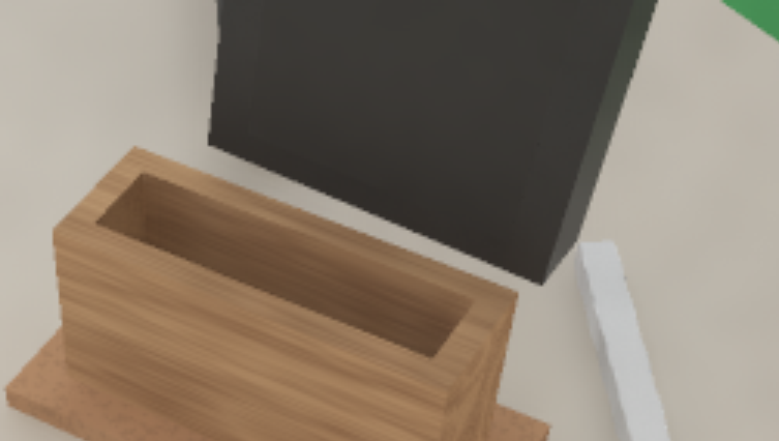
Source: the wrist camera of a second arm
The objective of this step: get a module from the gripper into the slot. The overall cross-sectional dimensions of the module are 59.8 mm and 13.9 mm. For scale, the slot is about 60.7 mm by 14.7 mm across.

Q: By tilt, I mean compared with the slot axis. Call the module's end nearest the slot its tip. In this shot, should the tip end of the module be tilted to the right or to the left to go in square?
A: It should be tilted to the right.
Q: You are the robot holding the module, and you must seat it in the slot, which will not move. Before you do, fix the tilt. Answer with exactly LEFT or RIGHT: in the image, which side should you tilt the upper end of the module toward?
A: LEFT
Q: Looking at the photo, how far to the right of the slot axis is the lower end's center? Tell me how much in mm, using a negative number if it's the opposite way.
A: 16.3
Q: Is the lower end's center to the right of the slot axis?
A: yes
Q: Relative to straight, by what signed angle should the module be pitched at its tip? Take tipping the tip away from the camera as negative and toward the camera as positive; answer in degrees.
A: -4°
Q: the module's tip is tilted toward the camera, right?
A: yes
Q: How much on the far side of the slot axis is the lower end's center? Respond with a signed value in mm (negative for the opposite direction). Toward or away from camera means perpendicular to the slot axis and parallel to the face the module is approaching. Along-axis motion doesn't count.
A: 14.5
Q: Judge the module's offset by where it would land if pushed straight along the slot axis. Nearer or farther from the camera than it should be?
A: farther
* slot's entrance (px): [280, 260]
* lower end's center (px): [388, 193]
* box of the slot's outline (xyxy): [94, 171, 476, 359]
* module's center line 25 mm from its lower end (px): [420, 46]
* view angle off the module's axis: 56 deg
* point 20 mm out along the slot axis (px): [285, 152]
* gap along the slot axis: 2.3 mm
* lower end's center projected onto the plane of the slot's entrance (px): [387, 205]
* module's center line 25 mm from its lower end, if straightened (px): [405, 52]
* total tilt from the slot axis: 7 deg
